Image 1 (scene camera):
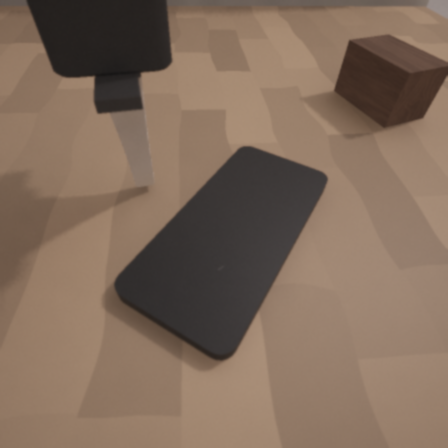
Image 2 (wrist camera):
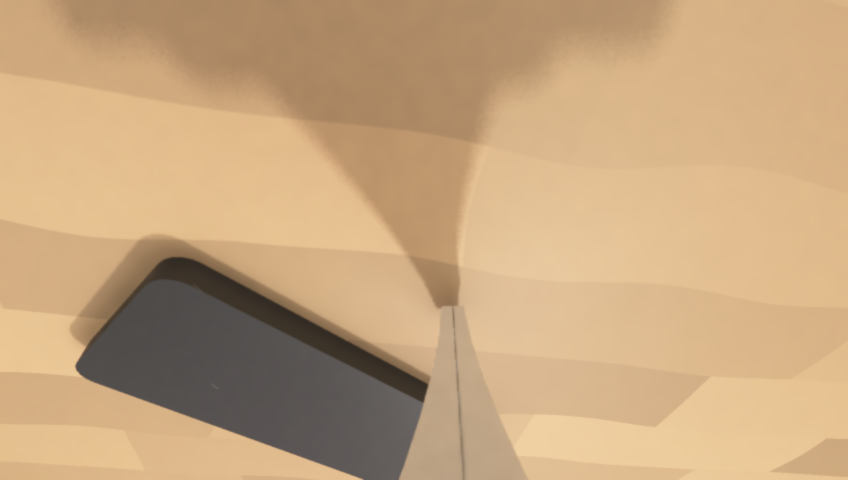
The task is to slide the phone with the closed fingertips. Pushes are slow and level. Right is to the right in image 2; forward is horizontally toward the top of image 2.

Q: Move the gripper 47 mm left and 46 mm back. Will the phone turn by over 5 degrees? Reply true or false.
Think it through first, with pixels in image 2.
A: The push goes from [451, 316] to [327, 391].
In image 2, it goes mostly left.
The center of mass is at [310, 400].
The push's line passes through the center of mass.
Pushing left, through the center of mass, slides it with almost no turn.
Answer: false

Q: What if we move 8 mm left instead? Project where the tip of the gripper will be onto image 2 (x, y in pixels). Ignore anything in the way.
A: [426, 316]

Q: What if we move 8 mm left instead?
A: [426, 316]

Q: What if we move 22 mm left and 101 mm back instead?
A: [396, 452]

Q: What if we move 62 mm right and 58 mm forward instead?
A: [719, 164]

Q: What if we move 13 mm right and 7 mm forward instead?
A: [493, 302]
